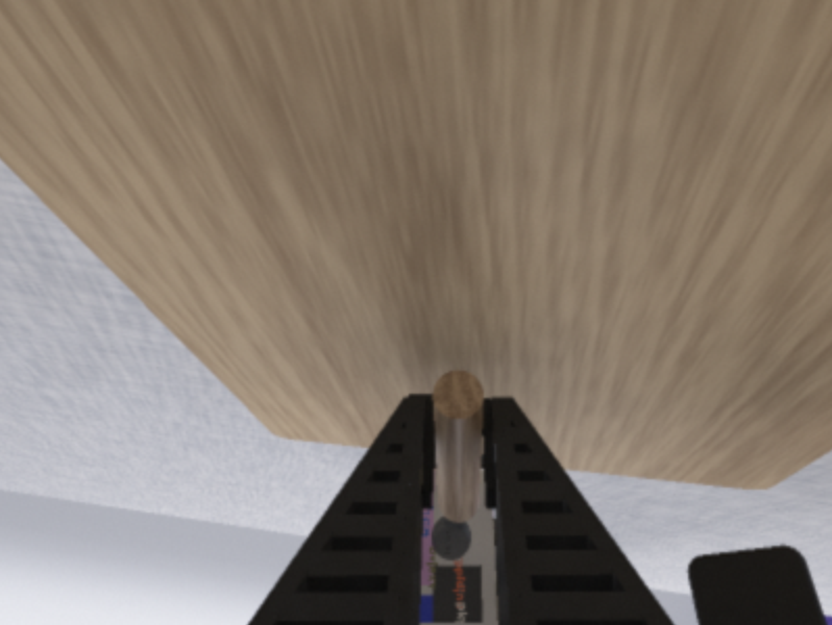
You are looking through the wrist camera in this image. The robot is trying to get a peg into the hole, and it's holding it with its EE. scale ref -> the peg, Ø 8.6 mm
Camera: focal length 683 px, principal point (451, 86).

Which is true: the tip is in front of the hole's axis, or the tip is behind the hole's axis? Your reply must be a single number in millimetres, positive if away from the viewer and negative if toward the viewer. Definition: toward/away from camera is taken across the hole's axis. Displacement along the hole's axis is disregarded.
0.1
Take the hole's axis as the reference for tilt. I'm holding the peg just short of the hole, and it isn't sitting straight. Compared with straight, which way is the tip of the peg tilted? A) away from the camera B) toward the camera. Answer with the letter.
B
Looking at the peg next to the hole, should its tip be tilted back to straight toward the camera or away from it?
Its tip should be tilted back away from the camera.
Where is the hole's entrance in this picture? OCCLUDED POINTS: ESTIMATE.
(451, 536)
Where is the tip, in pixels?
(458, 499)
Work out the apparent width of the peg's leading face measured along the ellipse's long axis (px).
45 px
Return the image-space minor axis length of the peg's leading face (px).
41 px
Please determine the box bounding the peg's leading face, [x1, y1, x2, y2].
[438, 477, 479, 522]
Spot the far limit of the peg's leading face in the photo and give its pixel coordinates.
(458, 477)
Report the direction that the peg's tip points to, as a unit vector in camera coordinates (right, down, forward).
[0.01, 0.79, 0.61]
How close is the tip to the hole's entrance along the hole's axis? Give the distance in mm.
23.8 mm
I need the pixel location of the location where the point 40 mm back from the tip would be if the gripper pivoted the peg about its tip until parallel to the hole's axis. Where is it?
(458, 415)
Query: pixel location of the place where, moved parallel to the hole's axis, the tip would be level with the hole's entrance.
(459, 536)
